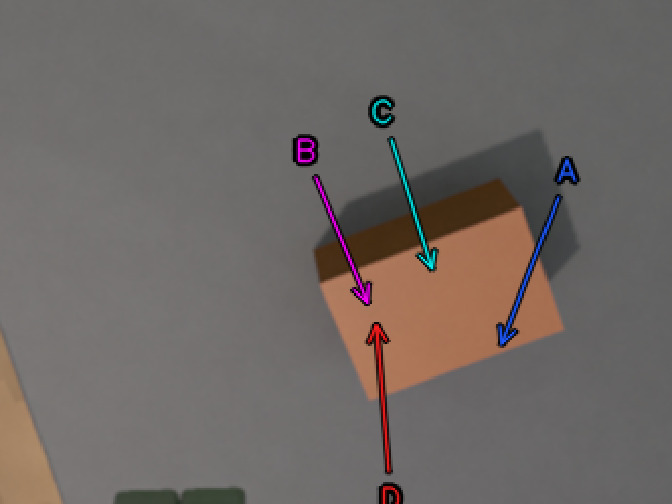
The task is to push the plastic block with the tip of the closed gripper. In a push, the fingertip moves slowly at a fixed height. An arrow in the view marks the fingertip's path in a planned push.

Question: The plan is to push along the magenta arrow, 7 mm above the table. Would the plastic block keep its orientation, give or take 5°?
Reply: No
